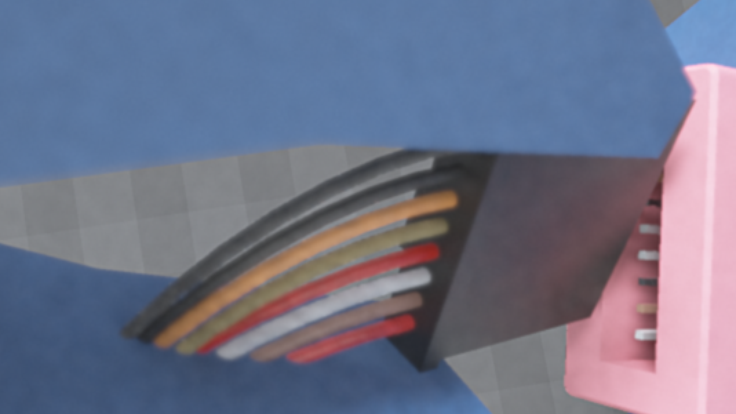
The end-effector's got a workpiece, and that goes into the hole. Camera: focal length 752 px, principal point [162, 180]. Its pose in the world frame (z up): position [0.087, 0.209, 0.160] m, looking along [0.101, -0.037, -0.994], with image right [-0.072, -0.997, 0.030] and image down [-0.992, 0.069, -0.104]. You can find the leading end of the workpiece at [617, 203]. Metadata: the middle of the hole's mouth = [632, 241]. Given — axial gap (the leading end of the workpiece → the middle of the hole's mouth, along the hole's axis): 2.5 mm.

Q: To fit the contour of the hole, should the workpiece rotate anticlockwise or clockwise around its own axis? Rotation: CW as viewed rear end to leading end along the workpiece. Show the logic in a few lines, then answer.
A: Across its leading end, its midline runs from [571, 301] to [670, 87]
Matched to the hole, that would run from [628, 325] to [606, 78]
So it's rolled about 30° clockwise
=> anticlockwise
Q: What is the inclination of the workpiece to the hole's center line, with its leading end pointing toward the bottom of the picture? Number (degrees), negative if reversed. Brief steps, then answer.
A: Leading end at [617, 203]
20 mm back along its center line: [453, 234]
If it were straight, that would be at [448, 187]
The difference has a component of 47.0 px toward the bottom of the picture
At about 12.18 px/mm, that's 47.0 / 12.18 = 3.9 mm
Its rear end leans asin(3.9 / 20) = 11° that way, so its leading end points toward the top of the picture
=> -11
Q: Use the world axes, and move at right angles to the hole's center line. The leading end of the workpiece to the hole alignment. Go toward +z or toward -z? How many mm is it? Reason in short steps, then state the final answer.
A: Move toward the bottom of the picture ≈ 3.4 mm, along [-0.98, 0.15, -0.10]
Move away from the viewer ≈ 0.1 mm, along [0.15, 0.34, -0.93]
z: 3.4 × -0.1 + 0.1 × -0.93 = -0.4 mm
=> 0.4 mm -z
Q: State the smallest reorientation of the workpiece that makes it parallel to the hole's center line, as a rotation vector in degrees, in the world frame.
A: [0, 4, -11]
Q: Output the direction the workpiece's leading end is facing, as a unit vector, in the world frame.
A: [0.09, -0.93, -0.35]
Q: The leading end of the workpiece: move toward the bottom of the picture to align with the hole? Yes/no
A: yes
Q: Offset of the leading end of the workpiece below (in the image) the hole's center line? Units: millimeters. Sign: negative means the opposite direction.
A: -3.4
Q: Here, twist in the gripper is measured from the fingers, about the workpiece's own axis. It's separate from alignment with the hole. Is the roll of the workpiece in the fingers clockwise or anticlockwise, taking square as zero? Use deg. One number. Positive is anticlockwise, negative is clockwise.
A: +1
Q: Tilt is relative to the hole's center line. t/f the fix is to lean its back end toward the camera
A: false
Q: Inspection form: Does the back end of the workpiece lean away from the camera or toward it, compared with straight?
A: The back end leans 2° toward the camera.
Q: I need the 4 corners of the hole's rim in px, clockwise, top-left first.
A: [610, 119], [666, 113], [655, 374], [599, 361]
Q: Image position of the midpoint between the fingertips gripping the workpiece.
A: [503, 244]
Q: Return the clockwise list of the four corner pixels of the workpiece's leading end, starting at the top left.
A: [644, 76], [699, 99], [593, 317], [551, 286]
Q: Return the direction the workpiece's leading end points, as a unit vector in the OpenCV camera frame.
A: [0.91, -0.12, 0.40]
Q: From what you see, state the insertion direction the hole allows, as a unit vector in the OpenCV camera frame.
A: [0.92, 0.08, 0.37]
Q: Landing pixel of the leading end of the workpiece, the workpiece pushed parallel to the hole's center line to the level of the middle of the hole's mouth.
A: [635, 204]
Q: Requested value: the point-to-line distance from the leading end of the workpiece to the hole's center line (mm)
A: 3.4
